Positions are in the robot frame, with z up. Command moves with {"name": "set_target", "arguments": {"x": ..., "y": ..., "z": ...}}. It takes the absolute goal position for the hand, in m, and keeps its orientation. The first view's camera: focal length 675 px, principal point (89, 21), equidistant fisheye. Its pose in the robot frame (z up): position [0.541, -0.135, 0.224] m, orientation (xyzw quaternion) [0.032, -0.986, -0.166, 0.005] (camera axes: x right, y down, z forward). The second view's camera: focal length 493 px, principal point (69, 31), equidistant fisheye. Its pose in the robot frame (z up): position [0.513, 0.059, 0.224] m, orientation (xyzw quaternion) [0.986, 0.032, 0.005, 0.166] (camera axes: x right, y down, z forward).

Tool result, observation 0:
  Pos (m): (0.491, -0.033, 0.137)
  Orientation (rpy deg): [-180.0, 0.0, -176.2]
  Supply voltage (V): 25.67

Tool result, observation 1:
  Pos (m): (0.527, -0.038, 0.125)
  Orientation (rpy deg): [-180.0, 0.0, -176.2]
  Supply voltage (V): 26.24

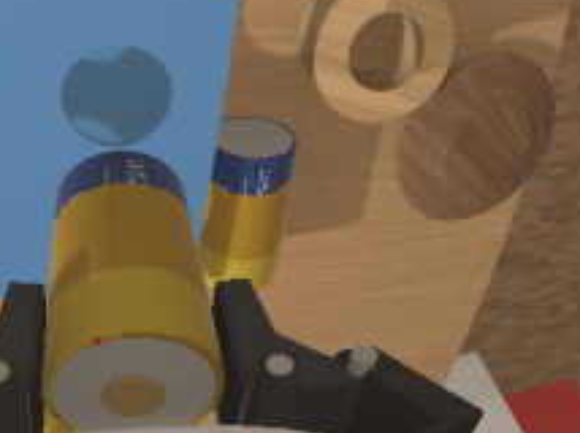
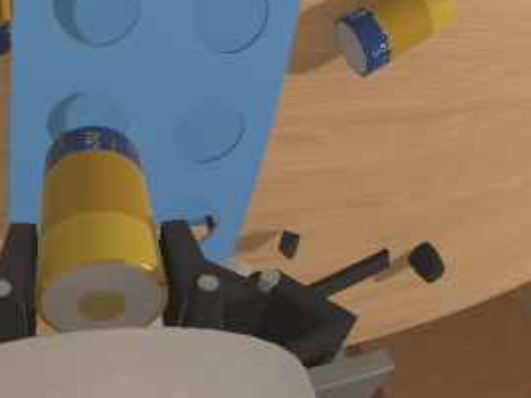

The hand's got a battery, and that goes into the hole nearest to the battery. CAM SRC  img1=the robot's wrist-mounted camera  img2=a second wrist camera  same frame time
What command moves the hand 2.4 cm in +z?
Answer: {"name": "set_target", "arguments": {"x": 0.527, "y": -0.038, "z": 0.149}}
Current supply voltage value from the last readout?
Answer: 26.24 V
